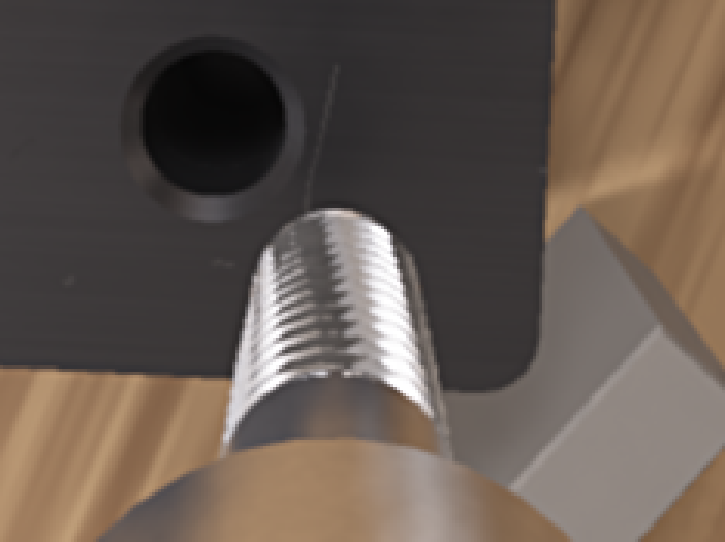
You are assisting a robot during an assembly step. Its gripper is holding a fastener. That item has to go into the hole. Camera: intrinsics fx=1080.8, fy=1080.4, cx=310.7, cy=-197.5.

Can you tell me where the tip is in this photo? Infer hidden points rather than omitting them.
(335, 289)

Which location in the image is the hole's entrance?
(212, 128)

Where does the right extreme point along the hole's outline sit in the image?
(286, 137)

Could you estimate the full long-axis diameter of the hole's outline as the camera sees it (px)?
150 px

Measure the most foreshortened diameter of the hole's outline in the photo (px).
148 px

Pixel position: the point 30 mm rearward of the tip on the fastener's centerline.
(335, 469)

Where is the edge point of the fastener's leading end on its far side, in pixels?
(326, 366)

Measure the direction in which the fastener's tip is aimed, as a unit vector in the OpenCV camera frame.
[0.02, 0.04, 1.00]

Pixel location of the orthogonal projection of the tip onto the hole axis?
(191, 190)

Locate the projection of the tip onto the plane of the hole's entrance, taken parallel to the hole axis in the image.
(332, 211)

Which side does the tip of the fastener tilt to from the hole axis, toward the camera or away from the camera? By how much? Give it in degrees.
Away, 2°

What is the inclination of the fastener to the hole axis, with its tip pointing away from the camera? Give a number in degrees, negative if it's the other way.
2

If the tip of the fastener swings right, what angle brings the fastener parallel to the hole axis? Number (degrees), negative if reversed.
-1

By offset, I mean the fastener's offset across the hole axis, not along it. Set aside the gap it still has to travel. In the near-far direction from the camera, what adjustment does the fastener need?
Move it nearer the camera.

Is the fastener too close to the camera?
No.
